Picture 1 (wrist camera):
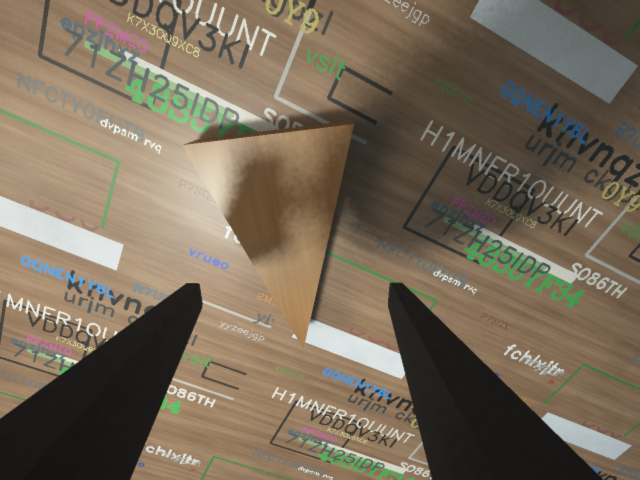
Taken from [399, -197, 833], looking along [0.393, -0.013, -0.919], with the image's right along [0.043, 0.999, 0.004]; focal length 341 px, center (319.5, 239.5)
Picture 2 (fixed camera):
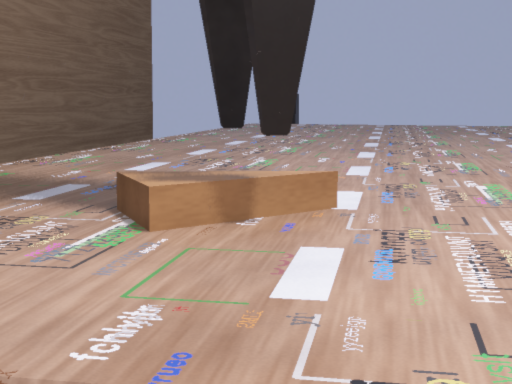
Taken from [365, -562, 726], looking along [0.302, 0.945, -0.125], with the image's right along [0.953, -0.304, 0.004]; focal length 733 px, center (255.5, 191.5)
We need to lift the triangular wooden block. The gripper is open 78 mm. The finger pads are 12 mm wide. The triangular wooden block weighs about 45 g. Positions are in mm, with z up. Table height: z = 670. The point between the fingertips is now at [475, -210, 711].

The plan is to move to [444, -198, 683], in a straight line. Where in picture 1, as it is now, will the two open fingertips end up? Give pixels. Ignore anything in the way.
[234, 201] and [405, 201]

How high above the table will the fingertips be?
13 mm

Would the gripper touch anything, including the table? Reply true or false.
true

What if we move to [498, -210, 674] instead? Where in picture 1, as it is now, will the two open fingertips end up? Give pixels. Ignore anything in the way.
[230, 295] and [374, 294]

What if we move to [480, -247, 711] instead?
[116, 308] and [300, 307]

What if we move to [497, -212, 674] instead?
[225, 292] and [370, 292]

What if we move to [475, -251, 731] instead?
[69, 329] and [284, 328]

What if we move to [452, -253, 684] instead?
[117, 224] and [286, 223]

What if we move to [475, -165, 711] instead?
[308, 289] and [496, 289]
